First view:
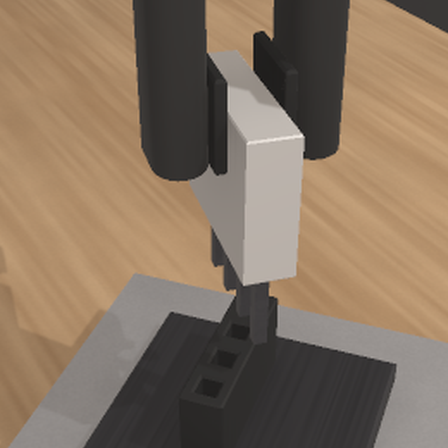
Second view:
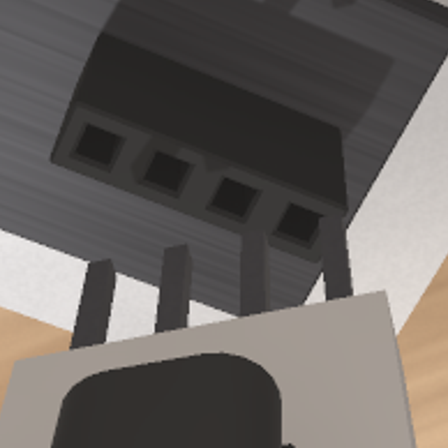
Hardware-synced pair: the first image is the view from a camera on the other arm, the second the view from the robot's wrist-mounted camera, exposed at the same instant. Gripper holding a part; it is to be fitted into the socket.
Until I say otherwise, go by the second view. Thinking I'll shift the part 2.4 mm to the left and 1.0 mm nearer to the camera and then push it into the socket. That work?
No. Roll the part 37 degrees clockwise, as seen from its tail end. Then make that move, and push it straight in.
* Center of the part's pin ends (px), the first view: (237, 298)
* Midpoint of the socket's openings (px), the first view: (231, 343)
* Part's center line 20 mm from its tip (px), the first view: (239, 206)
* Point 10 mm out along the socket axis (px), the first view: (231, 301)
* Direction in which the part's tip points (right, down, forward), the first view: [-0.03, 0.83, 0.56]
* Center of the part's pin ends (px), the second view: (216, 247)
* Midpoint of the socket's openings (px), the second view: (200, 187)
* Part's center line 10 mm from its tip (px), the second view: (213, 317)
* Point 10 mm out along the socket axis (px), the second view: (192, 245)
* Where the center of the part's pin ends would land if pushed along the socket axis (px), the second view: (221, 197)
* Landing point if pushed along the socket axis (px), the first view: (237, 334)
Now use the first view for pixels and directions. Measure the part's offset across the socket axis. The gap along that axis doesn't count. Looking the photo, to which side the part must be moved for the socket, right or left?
Left
